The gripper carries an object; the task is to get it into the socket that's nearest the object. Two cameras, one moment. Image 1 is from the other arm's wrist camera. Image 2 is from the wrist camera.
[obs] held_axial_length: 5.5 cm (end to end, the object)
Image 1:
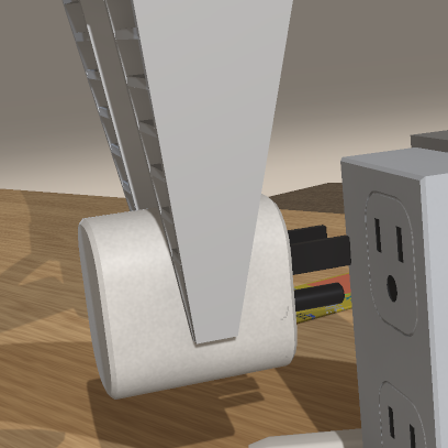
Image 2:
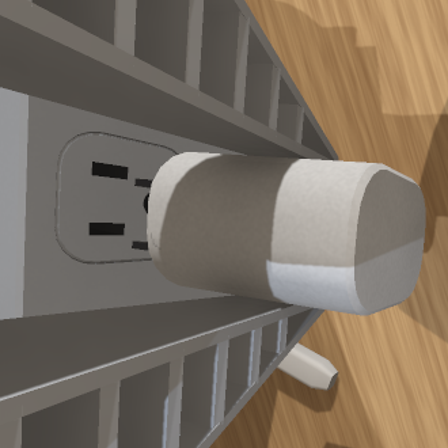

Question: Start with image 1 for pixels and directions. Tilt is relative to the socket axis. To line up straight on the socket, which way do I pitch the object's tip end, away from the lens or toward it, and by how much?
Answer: Toward the lens, 4°

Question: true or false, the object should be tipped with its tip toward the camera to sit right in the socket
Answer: true

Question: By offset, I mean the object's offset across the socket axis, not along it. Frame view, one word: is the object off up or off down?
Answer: up

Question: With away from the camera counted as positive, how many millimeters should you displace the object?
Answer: -1.4 mm

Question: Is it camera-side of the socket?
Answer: No.

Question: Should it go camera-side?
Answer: Yes.

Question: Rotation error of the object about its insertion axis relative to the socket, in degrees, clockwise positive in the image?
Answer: +2

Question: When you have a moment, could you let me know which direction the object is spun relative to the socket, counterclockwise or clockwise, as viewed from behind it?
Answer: Clockwise
